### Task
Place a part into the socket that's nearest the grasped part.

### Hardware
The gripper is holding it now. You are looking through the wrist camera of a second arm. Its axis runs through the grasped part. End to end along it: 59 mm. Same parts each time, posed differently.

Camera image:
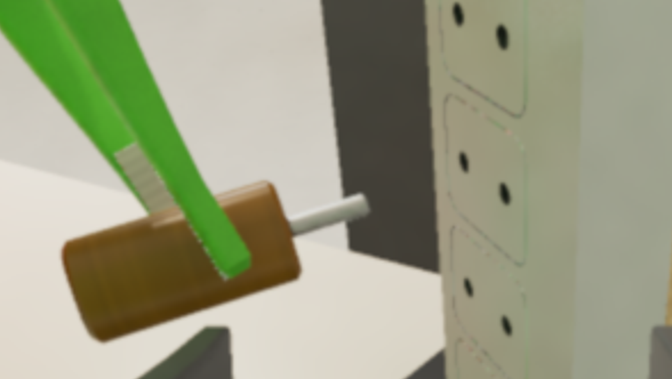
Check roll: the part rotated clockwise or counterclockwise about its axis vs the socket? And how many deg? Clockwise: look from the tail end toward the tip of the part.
28 degrees counterclockwise
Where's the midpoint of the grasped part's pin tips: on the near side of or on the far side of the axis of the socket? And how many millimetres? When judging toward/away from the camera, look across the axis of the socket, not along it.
7.8 mm to the far side
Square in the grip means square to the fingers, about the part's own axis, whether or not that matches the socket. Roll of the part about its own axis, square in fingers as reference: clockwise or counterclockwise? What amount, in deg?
0 degrees
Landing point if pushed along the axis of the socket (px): x=468, y=178

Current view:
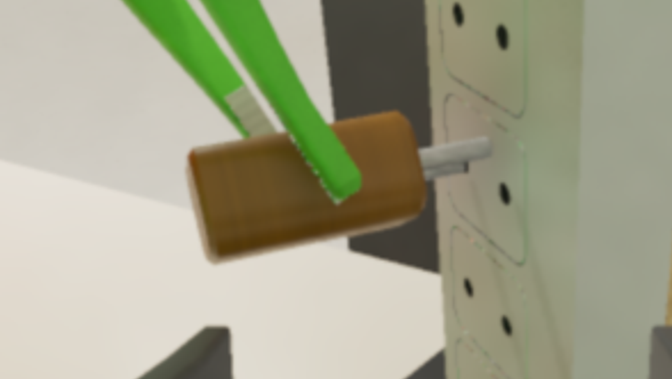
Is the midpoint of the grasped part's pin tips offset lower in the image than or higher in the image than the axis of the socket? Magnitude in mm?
5.1 mm higher
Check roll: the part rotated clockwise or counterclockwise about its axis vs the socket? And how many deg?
32 degrees counterclockwise
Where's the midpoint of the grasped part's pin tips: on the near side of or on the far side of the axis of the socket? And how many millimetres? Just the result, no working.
2.6 mm to the near side
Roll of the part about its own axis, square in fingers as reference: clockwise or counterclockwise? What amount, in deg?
0 degrees
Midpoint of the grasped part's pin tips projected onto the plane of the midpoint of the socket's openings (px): x=482, y=153
